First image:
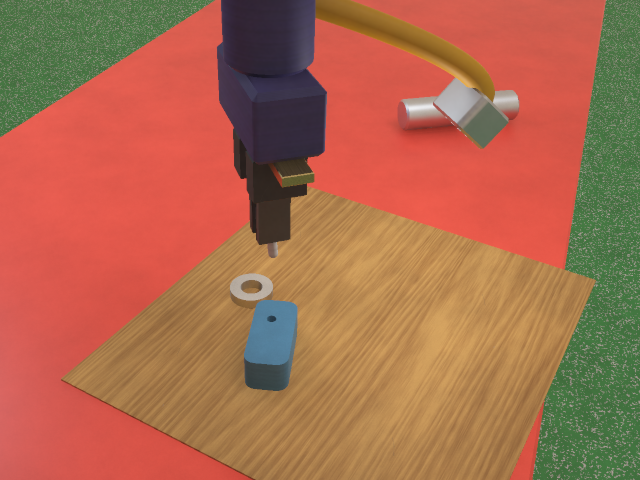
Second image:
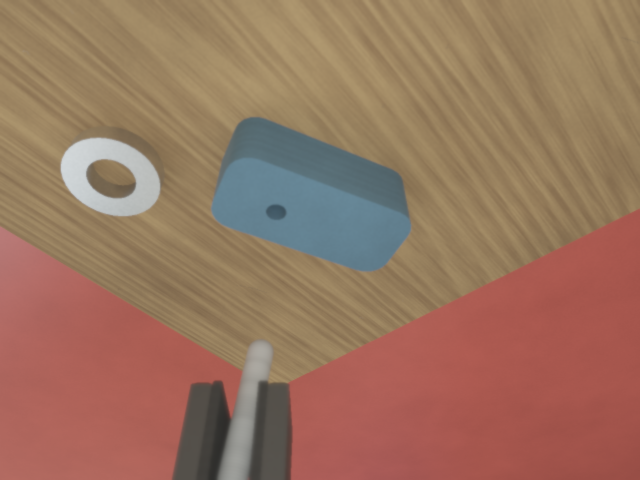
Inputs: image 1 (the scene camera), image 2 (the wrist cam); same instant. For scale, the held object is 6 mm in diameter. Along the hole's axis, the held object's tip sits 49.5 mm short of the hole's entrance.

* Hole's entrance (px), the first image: (271, 318)
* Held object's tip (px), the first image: (273, 257)
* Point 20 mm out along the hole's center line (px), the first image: (271, 295)
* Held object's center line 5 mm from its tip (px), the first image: (272, 250)
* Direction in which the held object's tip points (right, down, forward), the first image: [0.06, 0.86, 0.50]
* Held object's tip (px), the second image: (263, 341)
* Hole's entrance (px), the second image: (276, 212)
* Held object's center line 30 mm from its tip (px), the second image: (234, 469)
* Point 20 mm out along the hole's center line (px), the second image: (271, 258)
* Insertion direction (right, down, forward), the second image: [0.00, -0.68, 0.74]
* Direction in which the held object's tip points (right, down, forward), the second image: [0.11, -0.71, 0.69]
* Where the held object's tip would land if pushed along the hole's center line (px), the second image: (275, 208)
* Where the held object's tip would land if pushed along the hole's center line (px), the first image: (273, 318)
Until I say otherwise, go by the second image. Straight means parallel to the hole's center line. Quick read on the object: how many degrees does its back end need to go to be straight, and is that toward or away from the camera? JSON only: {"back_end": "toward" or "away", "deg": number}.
{"back_end": "toward", "deg": 4}
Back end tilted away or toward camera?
away
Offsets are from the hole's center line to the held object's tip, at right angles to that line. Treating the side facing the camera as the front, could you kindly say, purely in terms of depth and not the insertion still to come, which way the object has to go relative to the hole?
Toward the back
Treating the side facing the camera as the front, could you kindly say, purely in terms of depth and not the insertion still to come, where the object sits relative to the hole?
In front of it
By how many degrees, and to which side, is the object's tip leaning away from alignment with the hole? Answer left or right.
6 degrees, right
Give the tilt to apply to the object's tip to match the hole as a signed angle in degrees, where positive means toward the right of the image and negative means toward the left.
-6°
